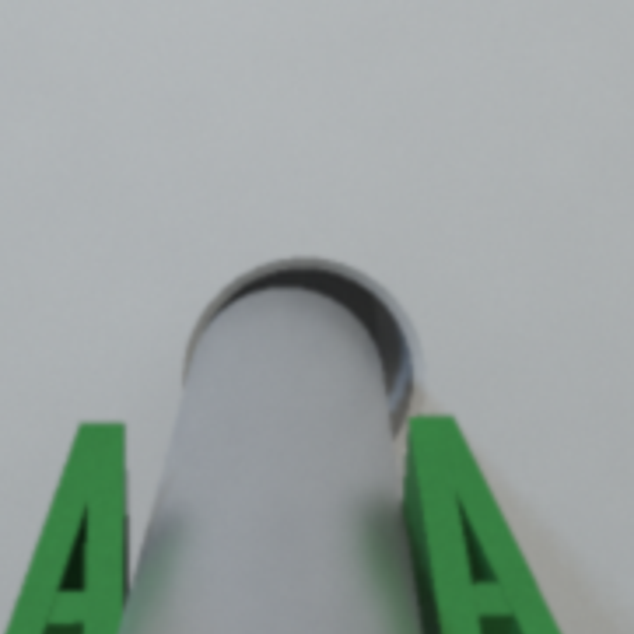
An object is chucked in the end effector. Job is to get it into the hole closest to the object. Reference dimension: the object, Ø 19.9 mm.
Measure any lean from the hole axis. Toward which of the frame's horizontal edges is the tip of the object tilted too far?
Toward the top edge
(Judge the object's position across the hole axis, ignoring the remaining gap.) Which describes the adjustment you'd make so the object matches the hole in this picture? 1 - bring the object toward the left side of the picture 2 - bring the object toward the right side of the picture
2
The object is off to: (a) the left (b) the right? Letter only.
a
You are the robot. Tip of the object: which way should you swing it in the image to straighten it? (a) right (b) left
b
